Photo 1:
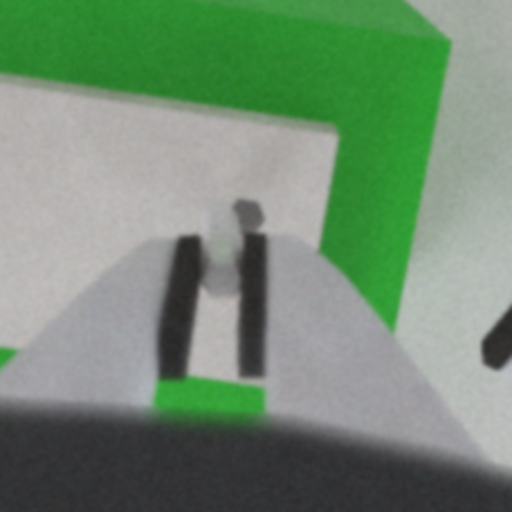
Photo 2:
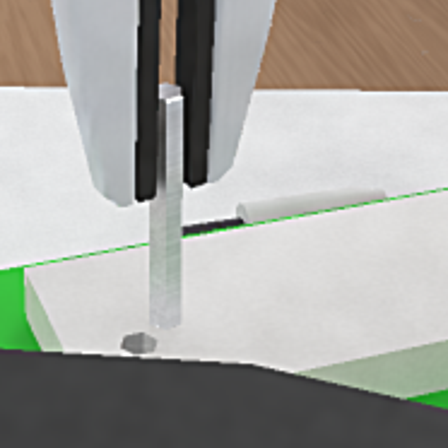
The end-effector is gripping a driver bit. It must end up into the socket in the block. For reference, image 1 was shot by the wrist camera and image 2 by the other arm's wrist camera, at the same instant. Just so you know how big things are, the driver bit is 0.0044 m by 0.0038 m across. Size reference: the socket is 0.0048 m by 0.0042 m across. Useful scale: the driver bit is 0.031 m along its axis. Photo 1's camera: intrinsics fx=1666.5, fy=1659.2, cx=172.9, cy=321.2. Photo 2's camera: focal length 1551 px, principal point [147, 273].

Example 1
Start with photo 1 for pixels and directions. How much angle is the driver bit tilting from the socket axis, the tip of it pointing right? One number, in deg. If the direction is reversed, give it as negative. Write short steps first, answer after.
Tip at [218, 215]
30 mm back along its center line: [222, 277]
If it were straight, that would be at [215, 281]
The difference has a component of 6.7 px right
At about 10.34 px/mm, that's 6.7 / 10.34 = 0.6 mm
Its rear end leans asin(0.6 / 30) = 1° that way, so its tip points left
=> -1

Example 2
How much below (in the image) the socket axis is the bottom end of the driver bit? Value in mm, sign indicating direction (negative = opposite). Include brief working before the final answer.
Tip at [218, 215], socket at [245, 217]
Gap along the axis ≈ 3.0 mm
Pushed straight in, it lands at [218, 210]
Its miss has a component of 6.8 px up in the image
Scale that way ≈ 8.42 px/mm
Offset = 6.8 / 8.42 = 0.8 mm
=> -0.8
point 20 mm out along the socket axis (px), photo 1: [246, 257]
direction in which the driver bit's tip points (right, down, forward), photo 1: [0.01, -0.26, 0.97]
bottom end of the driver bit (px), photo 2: [165, 320]
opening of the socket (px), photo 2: [139, 343]
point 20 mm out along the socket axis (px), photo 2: [139, 202]
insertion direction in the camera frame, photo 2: [-0.01, 0.82, 0.57]
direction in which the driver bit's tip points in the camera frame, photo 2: [0.01, 0.81, 0.58]
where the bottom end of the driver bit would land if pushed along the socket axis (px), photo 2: [165, 340]

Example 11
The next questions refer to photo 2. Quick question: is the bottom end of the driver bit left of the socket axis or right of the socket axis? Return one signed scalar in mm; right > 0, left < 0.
+3.1
